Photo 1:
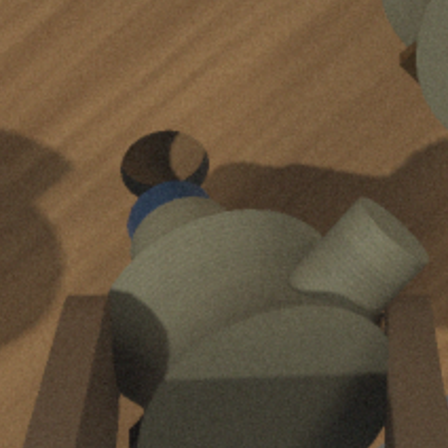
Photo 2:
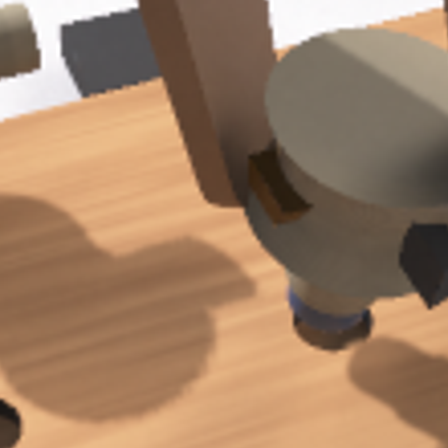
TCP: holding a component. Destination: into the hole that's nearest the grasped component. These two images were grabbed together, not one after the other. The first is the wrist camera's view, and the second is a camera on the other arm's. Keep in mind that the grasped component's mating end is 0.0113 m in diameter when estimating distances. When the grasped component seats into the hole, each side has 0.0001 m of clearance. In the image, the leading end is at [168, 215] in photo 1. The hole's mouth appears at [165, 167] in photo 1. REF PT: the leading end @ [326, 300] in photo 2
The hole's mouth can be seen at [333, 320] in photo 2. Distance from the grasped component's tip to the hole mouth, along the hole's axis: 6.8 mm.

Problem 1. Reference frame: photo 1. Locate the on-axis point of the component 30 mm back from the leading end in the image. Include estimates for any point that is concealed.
[248, 369]
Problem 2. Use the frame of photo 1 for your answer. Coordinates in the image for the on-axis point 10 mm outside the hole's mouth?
[173, 212]
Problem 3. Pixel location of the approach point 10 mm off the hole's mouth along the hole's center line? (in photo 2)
[335, 272]
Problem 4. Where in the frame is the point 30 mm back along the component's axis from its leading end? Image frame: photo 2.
[373, 155]
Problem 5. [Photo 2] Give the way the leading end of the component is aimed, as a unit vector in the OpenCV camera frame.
[-0.18, 0.63, 0.76]
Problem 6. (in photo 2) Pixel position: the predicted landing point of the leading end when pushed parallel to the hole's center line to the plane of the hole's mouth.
[325, 333]
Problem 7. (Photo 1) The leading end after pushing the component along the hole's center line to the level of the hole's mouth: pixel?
[163, 184]
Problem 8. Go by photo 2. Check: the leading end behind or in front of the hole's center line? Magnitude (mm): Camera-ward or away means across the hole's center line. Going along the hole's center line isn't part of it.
In front, 2 mm
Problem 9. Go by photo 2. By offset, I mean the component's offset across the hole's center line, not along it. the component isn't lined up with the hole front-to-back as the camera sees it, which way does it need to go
back, away from the camera
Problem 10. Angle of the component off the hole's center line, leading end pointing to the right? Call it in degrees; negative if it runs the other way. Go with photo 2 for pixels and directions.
-10
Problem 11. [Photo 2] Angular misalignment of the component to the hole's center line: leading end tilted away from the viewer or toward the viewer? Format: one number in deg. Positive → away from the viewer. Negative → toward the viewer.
4
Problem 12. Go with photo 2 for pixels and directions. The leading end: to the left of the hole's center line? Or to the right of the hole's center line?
Left
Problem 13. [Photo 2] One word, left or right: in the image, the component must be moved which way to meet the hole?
right
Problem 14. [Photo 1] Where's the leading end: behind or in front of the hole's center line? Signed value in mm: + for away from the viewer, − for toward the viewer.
3
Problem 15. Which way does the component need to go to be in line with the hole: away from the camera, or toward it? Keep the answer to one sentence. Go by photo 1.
It needs to go toward the camera.
